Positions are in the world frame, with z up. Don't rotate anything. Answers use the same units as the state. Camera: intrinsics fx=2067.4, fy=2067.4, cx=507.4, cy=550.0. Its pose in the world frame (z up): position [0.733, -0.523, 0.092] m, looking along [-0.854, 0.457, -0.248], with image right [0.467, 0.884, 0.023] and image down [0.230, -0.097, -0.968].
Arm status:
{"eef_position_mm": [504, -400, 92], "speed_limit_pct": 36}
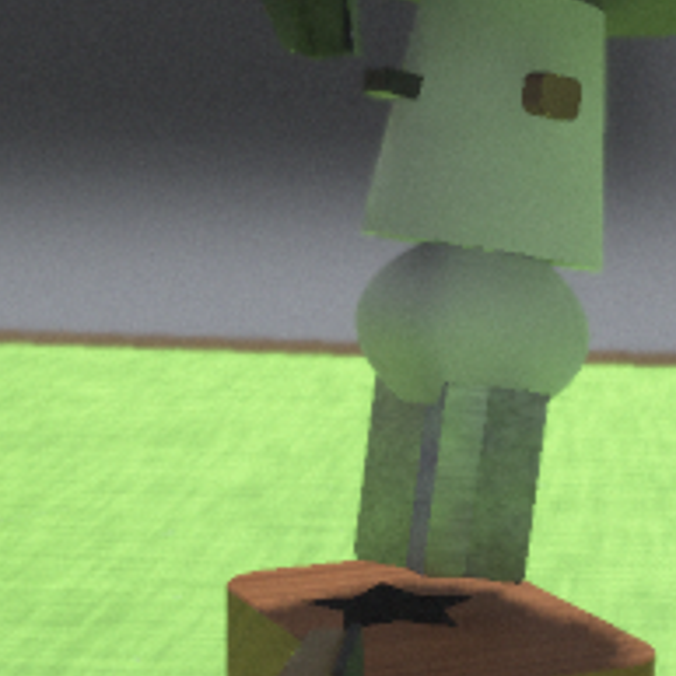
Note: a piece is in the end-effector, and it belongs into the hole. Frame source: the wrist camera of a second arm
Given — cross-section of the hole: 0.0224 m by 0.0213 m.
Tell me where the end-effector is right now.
[504, -400, 92]

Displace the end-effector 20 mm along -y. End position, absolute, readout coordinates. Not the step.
[504, -420, 92]
